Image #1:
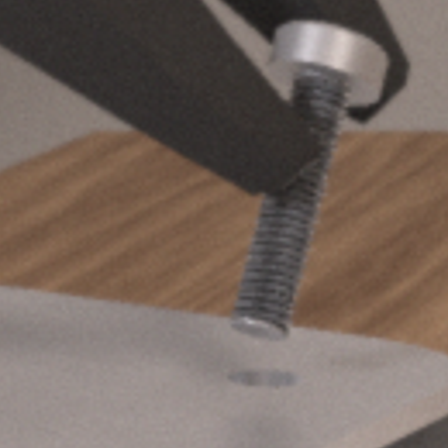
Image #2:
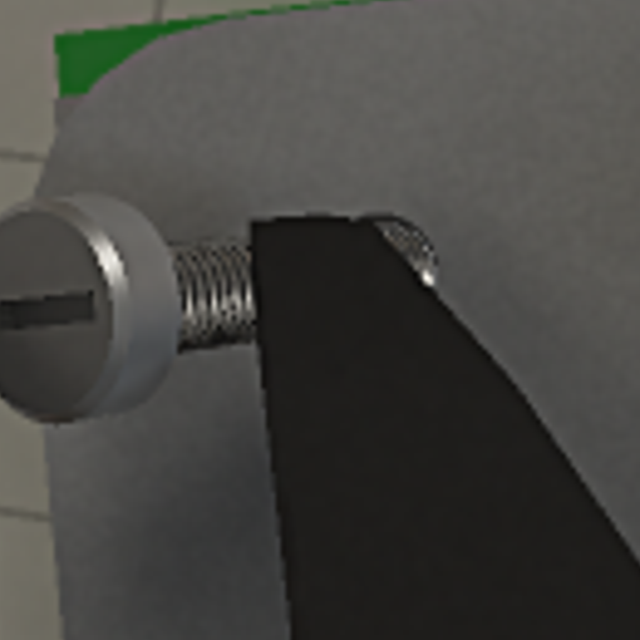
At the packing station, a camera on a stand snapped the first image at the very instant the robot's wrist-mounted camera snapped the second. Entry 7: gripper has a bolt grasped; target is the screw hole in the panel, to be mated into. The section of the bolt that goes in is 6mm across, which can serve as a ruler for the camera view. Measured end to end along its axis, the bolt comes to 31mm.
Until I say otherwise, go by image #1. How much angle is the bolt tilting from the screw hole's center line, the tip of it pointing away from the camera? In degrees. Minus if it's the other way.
-26
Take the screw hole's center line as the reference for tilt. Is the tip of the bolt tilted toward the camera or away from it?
toward
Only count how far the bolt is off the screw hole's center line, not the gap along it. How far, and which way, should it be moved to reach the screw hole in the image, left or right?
0.9 mm right
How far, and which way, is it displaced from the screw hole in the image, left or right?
0.9 mm left
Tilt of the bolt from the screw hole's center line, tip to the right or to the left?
left
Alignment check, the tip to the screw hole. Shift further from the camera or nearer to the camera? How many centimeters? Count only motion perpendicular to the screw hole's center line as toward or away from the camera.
further, 0.14 cm
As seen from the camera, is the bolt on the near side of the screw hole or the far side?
near
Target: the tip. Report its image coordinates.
(257, 331)
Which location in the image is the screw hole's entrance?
(266, 378)
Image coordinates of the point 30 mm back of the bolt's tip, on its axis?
(332, 47)
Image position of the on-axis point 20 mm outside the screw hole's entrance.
(270, 177)
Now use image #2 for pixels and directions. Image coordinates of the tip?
(396, 273)
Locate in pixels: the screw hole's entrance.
(378, 270)
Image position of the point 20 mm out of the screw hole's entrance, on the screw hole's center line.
(330, 281)
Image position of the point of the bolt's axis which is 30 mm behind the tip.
(46, 311)
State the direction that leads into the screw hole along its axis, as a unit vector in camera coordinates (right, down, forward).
[0.24, -0.06, 0.97]
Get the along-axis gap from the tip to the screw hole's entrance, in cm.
0.50 cm
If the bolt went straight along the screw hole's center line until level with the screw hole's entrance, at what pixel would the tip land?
(406, 270)
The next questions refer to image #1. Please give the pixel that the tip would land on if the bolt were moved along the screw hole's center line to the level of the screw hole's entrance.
(256, 381)
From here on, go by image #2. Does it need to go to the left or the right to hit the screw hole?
left
